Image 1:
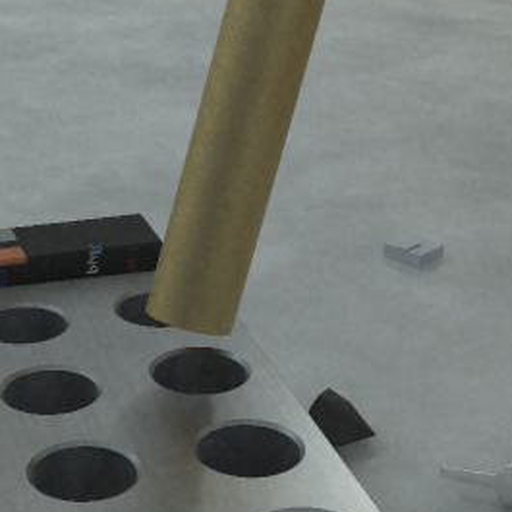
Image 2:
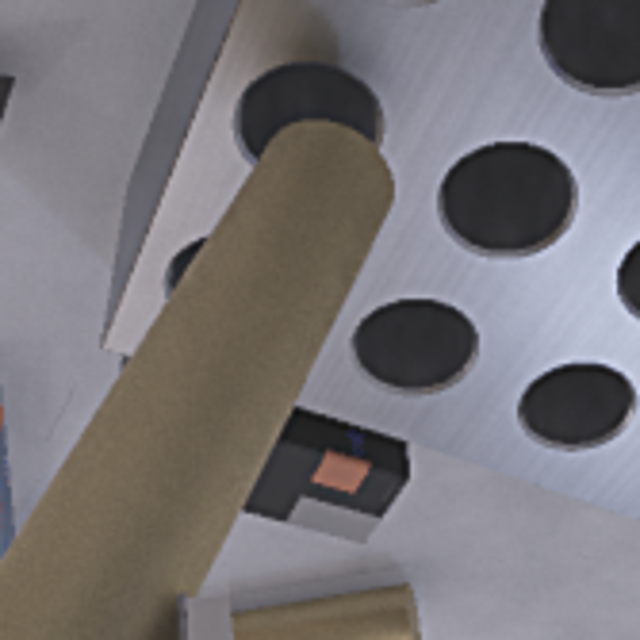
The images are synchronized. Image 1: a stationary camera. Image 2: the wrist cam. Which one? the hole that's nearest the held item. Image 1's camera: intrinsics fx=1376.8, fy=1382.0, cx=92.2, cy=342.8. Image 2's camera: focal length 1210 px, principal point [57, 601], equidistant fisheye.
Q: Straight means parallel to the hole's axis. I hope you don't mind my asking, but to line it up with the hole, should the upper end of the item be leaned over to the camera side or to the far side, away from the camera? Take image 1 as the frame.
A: Camera side
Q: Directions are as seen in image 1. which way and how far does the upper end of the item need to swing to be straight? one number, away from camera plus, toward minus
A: -13°
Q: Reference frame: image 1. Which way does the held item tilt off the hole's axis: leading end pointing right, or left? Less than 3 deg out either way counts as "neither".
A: Left
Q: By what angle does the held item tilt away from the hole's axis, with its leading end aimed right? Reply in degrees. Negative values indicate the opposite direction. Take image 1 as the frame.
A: -14
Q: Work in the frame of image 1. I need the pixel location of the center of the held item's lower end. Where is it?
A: [188, 320]
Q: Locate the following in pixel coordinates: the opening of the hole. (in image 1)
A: [199, 370]
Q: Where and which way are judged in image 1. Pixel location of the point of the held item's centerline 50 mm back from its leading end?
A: [246, 108]
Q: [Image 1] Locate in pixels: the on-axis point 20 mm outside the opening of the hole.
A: [201, 293]
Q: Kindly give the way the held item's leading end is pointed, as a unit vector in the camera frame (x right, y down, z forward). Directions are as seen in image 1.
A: [-0.24, 0.94, 0.25]
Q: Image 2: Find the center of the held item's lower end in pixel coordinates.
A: [328, 178]
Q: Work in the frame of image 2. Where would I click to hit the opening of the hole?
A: [308, 127]
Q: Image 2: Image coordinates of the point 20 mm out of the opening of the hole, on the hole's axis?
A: [311, 197]
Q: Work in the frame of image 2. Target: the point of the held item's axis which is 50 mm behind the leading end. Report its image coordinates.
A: [203, 398]
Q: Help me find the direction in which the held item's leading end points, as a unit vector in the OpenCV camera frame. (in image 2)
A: [0.45, -0.76, 0.47]
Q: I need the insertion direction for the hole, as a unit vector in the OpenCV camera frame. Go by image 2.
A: [0.13, -0.80, 0.58]
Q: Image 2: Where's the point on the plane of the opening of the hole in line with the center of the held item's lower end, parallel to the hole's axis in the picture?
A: [325, 133]
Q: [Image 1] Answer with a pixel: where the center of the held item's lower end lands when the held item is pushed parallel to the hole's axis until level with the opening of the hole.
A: [187, 371]
